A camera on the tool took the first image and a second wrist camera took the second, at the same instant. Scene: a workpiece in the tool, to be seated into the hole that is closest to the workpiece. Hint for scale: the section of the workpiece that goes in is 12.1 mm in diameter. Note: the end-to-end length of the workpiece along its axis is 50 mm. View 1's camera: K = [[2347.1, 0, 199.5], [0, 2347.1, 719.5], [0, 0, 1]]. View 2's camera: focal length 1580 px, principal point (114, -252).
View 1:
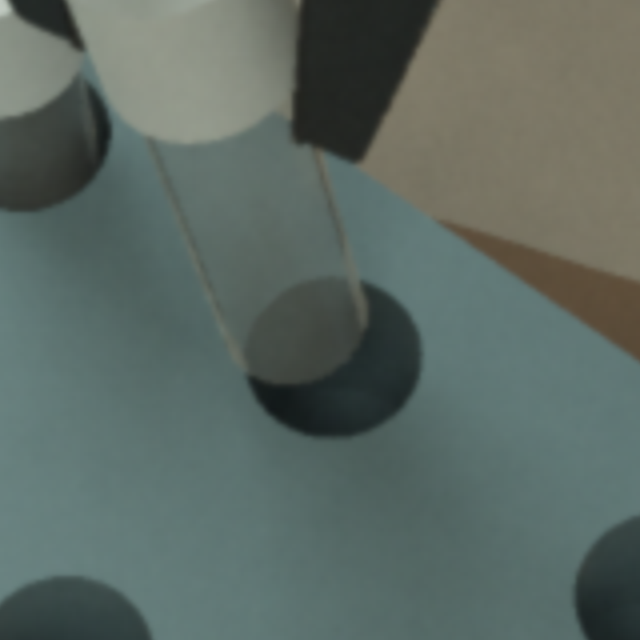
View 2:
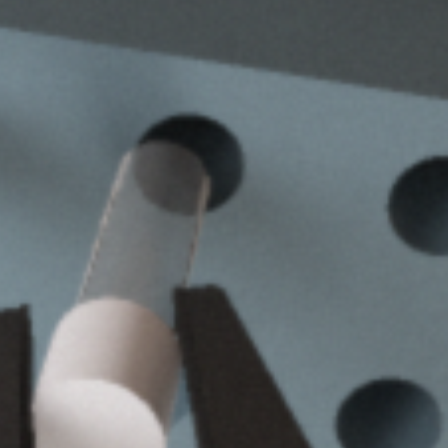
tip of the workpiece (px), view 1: (296, 326)
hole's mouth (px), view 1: (333, 356)
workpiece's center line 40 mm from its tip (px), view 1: (193, 23)
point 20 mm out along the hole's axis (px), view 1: (326, 239)
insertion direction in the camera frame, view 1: [0.08, 0.30, 0.95]
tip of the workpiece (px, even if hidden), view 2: (164, 178)
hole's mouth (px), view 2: (188, 165)
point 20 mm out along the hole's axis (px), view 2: (192, 251)
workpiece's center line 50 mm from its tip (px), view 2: (94, 440)
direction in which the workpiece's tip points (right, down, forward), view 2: [0.17, -0.27, 0.95]
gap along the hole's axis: 0.3 cm
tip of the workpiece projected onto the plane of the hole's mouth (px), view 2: (164, 166)
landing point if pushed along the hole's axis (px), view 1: (298, 342)
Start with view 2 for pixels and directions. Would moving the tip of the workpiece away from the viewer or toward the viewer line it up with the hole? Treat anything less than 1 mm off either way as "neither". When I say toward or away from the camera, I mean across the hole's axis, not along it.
neither
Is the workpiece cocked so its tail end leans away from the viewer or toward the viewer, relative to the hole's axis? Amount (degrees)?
0 degrees
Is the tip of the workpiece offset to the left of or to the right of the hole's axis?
left
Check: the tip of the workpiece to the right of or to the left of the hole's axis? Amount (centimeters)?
left, 0.3 cm
